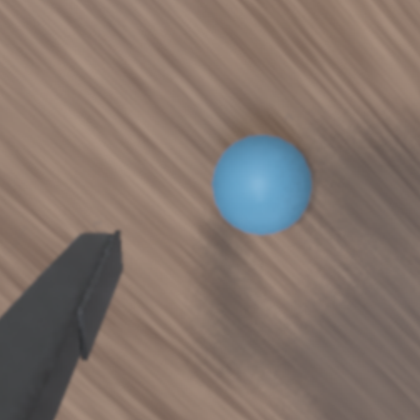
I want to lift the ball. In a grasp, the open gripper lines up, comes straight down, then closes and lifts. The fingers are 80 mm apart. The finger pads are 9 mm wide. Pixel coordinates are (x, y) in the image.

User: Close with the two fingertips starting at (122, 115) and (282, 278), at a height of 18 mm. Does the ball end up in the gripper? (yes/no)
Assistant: no
